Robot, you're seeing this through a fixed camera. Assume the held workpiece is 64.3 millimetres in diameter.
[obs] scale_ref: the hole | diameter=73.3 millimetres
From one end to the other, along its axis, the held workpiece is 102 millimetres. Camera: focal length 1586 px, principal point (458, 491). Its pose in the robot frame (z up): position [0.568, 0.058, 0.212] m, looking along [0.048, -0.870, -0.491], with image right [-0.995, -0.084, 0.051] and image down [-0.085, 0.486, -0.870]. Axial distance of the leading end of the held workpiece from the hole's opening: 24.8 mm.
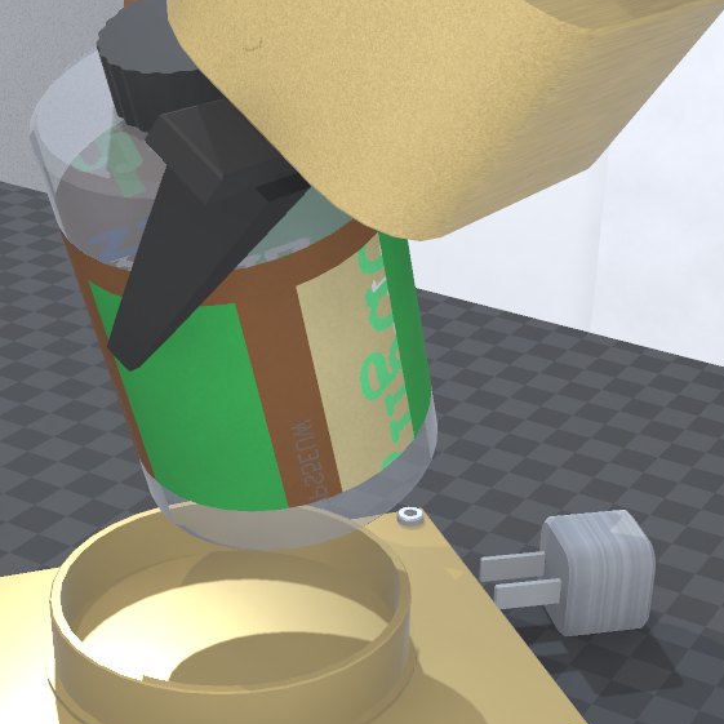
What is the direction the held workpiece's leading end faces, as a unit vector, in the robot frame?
[-0.14, -0.27, -0.95]
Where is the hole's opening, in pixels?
(232, 585)
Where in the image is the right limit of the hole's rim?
(400, 582)
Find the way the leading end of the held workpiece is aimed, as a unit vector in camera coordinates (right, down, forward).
[0.11, 0.71, 0.69]
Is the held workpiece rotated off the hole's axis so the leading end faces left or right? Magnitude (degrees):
Right, 11°
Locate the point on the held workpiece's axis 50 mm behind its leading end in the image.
(247, 265)
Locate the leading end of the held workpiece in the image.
(293, 450)
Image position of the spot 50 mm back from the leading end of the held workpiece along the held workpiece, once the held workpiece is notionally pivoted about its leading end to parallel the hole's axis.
(293, 234)
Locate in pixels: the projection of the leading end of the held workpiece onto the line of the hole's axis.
(230, 486)
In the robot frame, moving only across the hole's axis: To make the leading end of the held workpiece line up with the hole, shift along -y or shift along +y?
+y
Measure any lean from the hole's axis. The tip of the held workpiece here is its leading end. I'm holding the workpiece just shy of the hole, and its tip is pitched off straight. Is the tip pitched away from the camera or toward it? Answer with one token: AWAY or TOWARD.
AWAY
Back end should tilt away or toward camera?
away
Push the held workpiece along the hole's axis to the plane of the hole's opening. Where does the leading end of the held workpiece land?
(293, 546)
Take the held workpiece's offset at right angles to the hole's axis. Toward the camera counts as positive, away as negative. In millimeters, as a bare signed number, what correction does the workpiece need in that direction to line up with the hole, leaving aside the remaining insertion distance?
15.6
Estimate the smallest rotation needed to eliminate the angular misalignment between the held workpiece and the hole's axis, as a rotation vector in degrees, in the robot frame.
[15, -8, 0]
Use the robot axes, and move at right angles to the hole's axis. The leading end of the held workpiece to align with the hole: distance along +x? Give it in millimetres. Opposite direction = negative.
10.1
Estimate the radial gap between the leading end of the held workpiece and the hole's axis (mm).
20.6 mm
